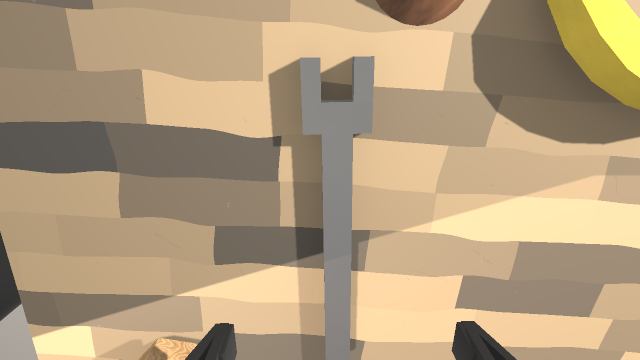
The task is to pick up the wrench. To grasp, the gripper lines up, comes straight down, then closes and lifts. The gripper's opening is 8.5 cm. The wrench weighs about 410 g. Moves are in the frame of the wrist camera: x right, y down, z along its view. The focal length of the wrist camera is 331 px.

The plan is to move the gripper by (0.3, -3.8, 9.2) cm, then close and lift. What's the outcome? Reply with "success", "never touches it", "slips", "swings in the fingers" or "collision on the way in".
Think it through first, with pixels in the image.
Open fingertips: (275, 215) and (402, 214)
Their height above the table: 0.5 cm
Way in: clear.
The fingers overlap it by 0.6 cm from their tips.
Width at the pads: 1.8 cm
Once gripped, the pads press on it head-on.
Weight: about 410 g
Center of mass: (337, 218), 0.3 cm horizontally from the middle of where it's gripped
The pads can hold that.
Answer: success
